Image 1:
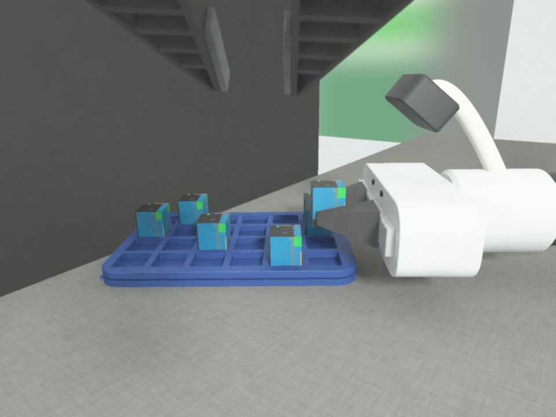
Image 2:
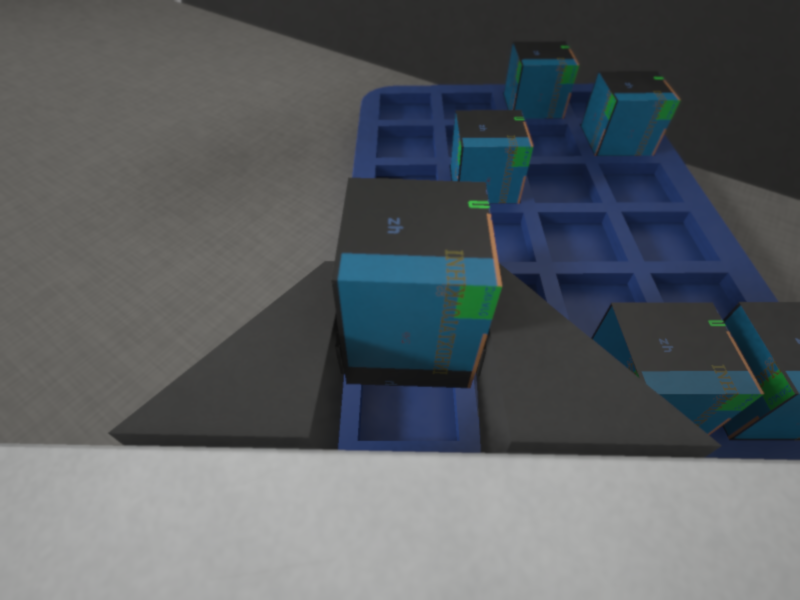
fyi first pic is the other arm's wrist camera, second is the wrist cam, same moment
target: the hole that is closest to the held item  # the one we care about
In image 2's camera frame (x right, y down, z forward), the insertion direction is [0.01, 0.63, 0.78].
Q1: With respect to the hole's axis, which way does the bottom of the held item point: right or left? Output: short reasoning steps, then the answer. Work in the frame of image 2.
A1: Bottom at [409, 335]
30 mm back along its center line: [416, 235]
If it were straight, that would be at [410, 235]
The difference has a component of 6.3 px right
At about 5.86 px/mm, that's 6.3 / 5.86 = 1.1 mm
Its top leans asin(1.1 / 30) = 2° that way, so its bottom points left
Answer: left
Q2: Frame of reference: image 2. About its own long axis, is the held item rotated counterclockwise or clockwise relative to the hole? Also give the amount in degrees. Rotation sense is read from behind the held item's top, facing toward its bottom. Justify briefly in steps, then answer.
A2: Across its bottom, its midline runs from [351, 333] to [466, 337]
Matched to the hole, that would run from [351, 334] to [466, 336]
So it's rolled about 1° clockwise
Answer: clockwise, 1°
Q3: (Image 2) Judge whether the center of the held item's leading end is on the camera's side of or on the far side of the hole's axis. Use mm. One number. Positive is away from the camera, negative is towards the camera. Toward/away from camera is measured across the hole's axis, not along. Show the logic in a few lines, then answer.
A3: Image 2: bottom at [409, 335], hole at [408, 394]
Image 1: bottom at [326, 222], hole at [324, 258]
Let g be the gap along the axis, d the offset away from image 2's camera, and s the offset to the right in image 2
s ≈ 0.2 mm
In image 2 it looks 12.9 mm out along the axis: 0.46 g + 0.89 d = 12.9
In image 1 it looks 28.5 mm out along the axis: 0.9 g - 0.03 d + 0.43 s = 28.5
Solving: g = 31.5 mm, d = -1.8 mm
Answer: -1.8
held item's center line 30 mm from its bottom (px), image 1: [327, 186]
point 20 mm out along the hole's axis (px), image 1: [324, 235]
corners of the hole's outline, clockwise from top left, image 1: [307, 251], [338, 251], [342, 265], [309, 265]
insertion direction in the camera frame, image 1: [0.02, 0.95, 0.32]
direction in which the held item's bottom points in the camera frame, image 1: [0.02, 0.96, 0.28]
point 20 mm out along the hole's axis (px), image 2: [408, 356]
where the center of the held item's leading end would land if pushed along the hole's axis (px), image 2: [408, 399]
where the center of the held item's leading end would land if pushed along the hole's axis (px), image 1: [326, 258]
